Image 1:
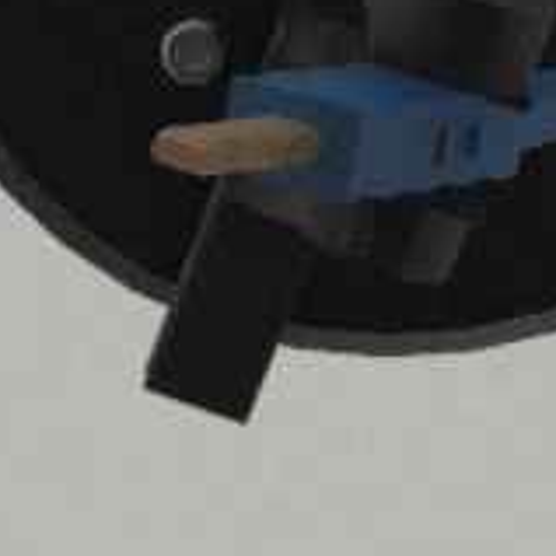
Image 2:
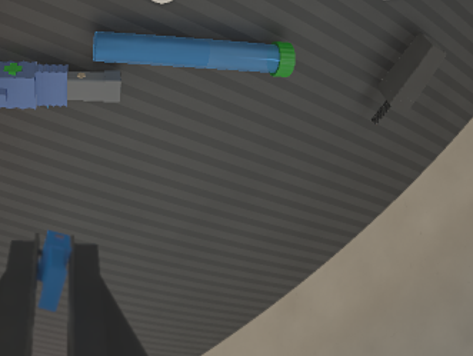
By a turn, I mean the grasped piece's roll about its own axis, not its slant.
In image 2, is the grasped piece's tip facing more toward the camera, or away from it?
Away

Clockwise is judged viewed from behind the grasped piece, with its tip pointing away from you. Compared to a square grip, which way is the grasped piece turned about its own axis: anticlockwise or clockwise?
Clockwise
